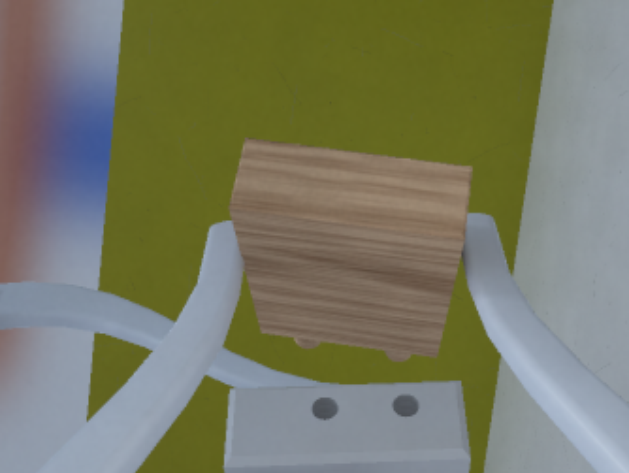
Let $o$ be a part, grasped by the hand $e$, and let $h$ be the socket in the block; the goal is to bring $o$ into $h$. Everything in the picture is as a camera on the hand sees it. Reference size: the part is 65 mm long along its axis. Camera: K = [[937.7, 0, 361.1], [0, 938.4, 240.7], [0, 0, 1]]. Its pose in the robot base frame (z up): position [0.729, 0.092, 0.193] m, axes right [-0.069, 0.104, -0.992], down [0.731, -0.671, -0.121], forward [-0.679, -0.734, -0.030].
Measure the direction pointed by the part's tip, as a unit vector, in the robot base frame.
[-0.29, -0.95, -0.08]
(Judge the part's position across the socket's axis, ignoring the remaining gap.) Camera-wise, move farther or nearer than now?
Farther
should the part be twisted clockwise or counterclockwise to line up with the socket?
counterclockwise
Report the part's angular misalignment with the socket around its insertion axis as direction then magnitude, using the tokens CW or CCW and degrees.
CW 10
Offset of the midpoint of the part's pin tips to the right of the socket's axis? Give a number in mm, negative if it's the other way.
-2.1
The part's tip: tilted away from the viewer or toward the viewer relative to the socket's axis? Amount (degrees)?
Away, 17 deg
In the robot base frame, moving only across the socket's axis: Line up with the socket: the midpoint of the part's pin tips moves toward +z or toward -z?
-z
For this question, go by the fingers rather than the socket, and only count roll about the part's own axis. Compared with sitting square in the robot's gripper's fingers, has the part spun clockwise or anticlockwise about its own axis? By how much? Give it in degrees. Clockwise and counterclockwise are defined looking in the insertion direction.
Clockwise, 10 deg
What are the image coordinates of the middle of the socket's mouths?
(365,406)
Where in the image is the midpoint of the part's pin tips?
(353,342)
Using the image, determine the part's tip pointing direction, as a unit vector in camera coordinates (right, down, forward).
[0.00, 0.44, 0.90]
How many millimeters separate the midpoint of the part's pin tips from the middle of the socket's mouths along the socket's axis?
28.7 mm
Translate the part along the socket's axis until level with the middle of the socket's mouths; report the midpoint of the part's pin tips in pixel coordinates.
(356,419)
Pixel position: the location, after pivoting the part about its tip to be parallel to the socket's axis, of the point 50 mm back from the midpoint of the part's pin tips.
(346,159)
